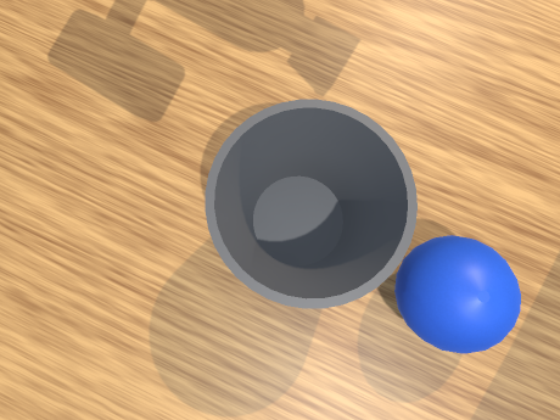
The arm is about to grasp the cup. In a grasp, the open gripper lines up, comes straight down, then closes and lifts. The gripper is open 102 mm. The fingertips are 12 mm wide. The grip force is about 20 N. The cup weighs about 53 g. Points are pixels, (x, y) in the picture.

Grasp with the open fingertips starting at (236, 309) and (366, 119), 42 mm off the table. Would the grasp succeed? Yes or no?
Yes
